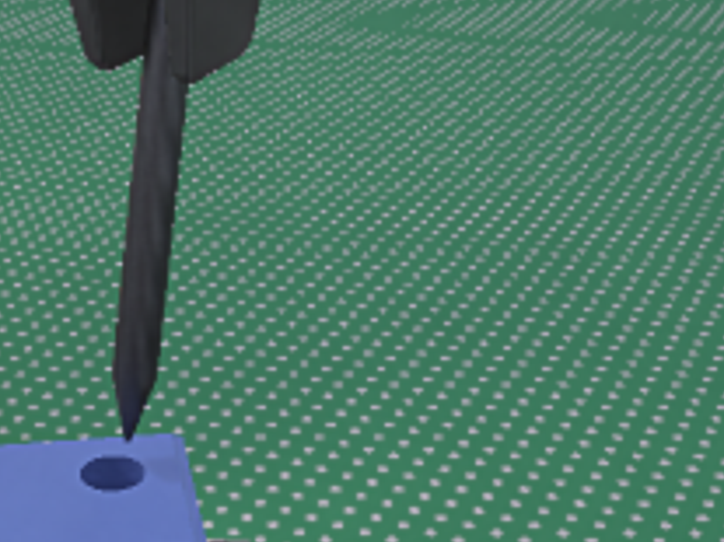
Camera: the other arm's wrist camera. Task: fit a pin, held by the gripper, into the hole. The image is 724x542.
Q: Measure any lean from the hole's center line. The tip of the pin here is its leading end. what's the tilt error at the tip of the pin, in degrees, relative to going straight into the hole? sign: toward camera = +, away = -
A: +12°
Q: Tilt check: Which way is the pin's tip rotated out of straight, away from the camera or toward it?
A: The tip is rotated 12° toward the camera.
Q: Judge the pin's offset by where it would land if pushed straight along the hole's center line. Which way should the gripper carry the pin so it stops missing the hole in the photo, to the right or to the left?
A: It should carry it to the left.
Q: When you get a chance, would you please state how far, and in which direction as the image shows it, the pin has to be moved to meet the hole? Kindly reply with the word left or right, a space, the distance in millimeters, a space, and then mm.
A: left 1.7 mm
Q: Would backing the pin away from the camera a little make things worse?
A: Yes
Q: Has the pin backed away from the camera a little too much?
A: Yes
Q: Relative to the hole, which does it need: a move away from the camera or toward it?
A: toward
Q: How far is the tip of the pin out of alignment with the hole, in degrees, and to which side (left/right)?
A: 7 degrees, left
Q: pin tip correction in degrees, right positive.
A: 7
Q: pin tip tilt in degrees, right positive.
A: -7
